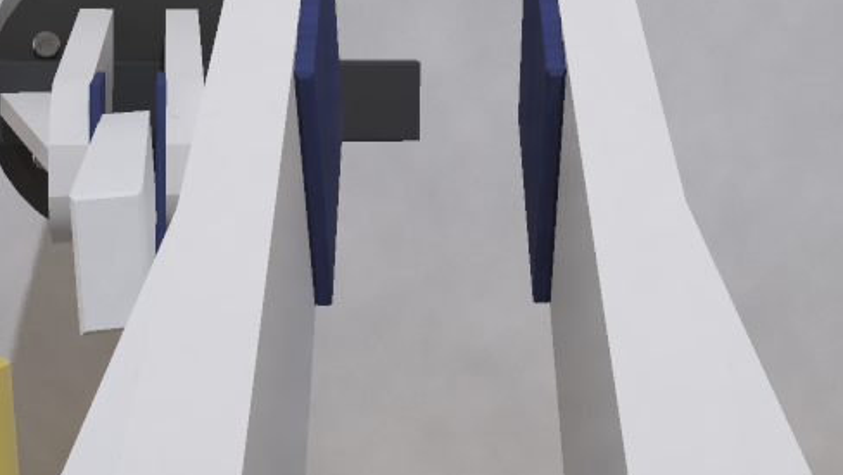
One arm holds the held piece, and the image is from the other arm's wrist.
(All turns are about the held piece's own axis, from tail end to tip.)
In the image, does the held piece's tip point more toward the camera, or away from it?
toward
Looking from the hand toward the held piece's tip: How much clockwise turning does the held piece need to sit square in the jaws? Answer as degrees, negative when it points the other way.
-5
